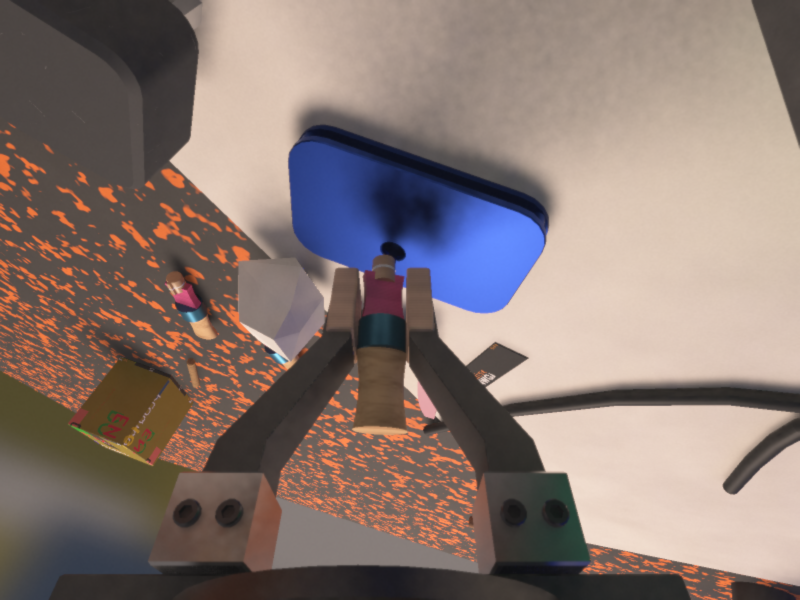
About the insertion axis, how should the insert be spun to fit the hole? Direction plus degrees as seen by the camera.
CCW 8°
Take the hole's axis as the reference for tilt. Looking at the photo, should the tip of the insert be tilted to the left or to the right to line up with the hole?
To the right.
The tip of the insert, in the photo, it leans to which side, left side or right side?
left
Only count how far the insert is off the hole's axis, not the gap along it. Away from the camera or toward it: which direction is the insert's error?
Toward the camera.
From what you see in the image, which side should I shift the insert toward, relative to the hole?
The right
